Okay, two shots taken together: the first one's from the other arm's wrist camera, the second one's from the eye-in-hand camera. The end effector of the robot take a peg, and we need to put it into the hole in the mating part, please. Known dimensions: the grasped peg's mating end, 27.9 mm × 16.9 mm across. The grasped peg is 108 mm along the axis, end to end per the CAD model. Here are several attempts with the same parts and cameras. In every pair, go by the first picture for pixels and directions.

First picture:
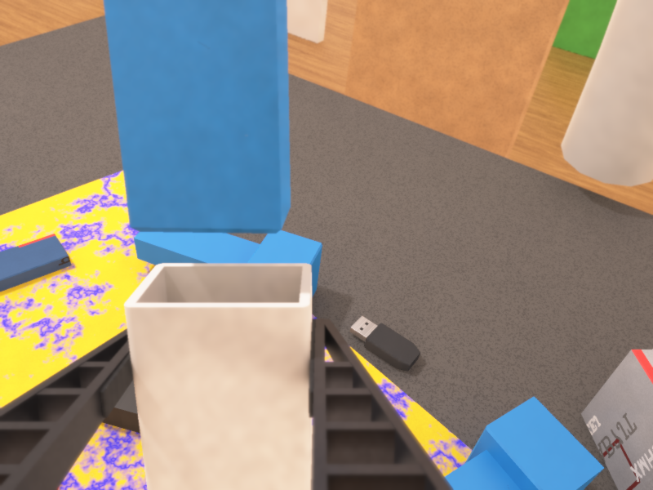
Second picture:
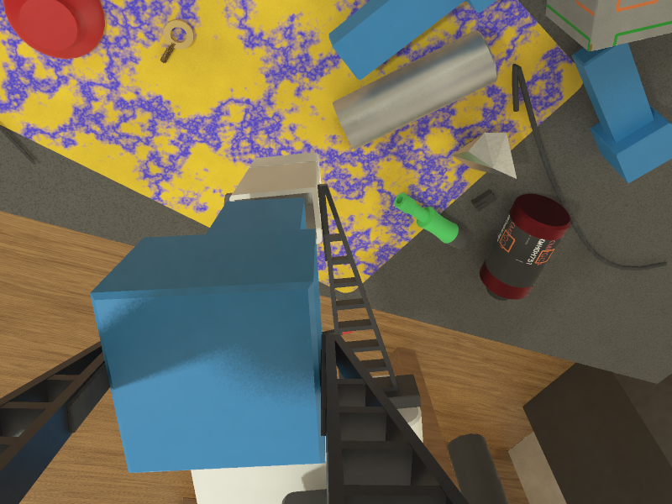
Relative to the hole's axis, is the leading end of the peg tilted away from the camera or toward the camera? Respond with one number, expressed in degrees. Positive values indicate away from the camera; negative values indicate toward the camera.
0
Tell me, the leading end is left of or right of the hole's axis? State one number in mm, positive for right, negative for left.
-1
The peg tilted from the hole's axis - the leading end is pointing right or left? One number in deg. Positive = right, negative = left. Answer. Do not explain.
0
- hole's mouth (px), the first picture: (226, 283)
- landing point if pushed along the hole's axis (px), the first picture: (219, 277)

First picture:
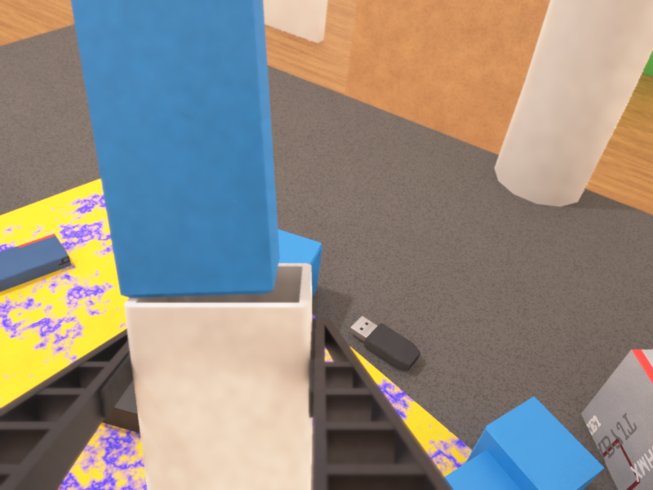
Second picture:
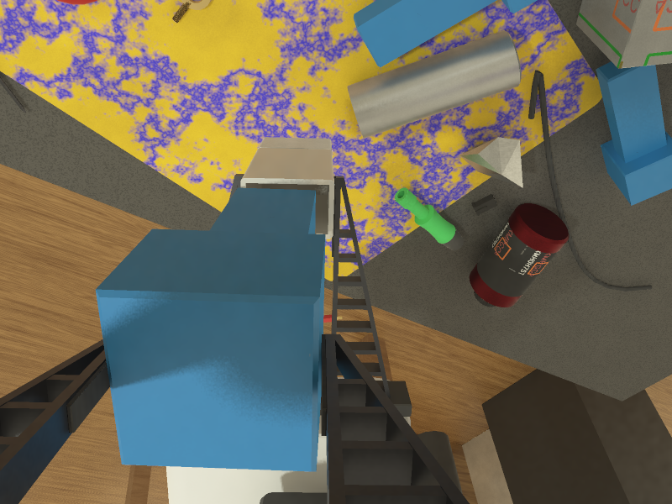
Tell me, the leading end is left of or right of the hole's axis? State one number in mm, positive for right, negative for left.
-4
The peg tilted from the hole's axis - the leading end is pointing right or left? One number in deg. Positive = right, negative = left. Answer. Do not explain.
+2
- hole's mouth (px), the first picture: (226, 283)
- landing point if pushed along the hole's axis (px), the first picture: (206, 283)
